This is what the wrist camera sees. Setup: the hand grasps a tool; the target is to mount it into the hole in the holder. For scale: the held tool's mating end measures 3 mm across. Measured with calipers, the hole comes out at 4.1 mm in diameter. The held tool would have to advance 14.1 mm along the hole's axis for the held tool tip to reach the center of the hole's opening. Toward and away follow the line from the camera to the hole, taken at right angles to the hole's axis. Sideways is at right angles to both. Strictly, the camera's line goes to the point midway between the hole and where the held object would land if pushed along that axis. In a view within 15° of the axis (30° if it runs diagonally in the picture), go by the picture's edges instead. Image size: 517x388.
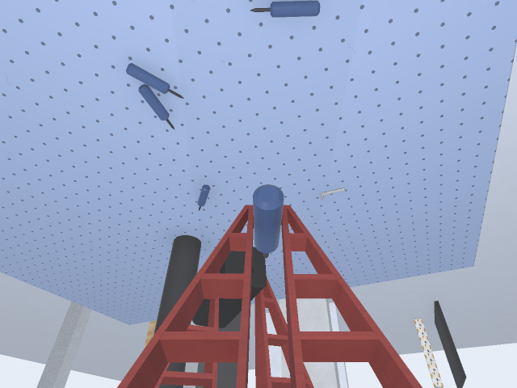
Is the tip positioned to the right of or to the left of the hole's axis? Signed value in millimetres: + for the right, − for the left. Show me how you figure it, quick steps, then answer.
Tip at (265, 258), hole at (250, 270)
Gap along the axis ≈ 14.1 mm
Pushed straight in, it lands at (254, 271)
Its miss has a component of 4.0 px to the right
Scale that way ≈ 1.78 px/mm
Offset = 4.0 / 1.78 = 2.2 mm
Answer: 2.2
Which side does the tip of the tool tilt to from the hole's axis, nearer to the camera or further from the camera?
further
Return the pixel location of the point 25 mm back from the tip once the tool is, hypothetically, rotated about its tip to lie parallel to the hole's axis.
(288, 231)
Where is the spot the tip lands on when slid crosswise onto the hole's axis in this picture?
(261, 257)
